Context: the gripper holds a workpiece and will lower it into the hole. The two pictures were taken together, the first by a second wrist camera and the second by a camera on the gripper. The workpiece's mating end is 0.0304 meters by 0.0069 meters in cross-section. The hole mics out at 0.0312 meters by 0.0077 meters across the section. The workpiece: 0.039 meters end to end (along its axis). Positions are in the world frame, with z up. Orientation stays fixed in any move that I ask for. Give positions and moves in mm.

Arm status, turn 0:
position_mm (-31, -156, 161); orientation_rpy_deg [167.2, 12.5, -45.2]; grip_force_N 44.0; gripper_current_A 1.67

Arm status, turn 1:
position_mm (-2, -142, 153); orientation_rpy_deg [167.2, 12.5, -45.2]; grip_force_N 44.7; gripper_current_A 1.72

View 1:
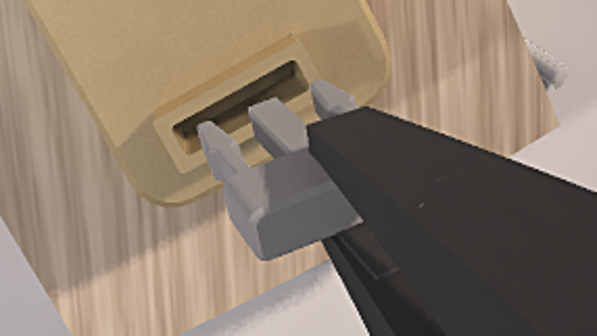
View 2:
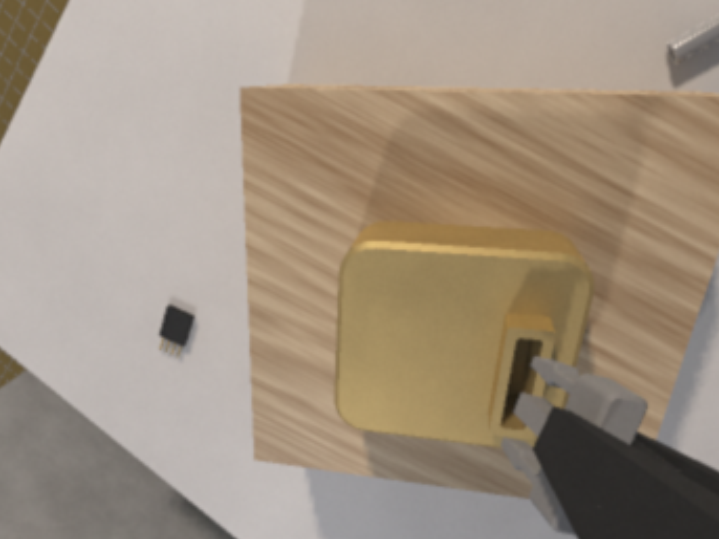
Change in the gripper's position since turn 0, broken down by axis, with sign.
(29, 14, -8)
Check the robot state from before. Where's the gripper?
(-2, -142, 153)
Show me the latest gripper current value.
1.72 A
